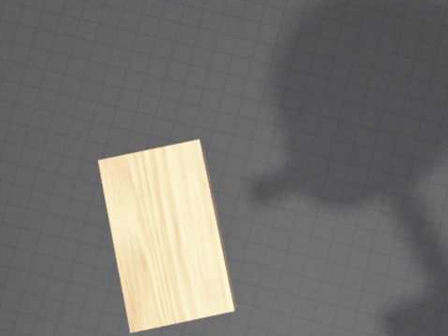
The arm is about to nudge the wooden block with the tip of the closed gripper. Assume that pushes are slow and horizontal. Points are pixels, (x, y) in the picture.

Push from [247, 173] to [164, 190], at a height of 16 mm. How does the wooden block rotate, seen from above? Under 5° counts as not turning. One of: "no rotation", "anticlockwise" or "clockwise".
anticlockwise
